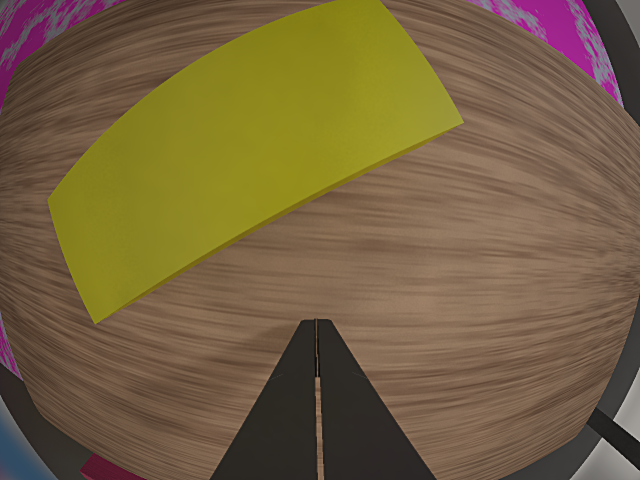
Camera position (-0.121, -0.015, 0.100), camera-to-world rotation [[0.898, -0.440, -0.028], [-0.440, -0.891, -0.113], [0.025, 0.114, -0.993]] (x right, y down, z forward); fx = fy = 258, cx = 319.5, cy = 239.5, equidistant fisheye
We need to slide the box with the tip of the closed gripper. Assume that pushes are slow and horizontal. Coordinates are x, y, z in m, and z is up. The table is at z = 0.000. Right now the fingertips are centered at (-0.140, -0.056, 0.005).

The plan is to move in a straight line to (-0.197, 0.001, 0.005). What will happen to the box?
It slides, and turns clockwise by about 10° (seen from above).

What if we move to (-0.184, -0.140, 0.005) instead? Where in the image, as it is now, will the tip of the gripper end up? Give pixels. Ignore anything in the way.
(313, 461)

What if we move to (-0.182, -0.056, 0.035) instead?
(208, 400)
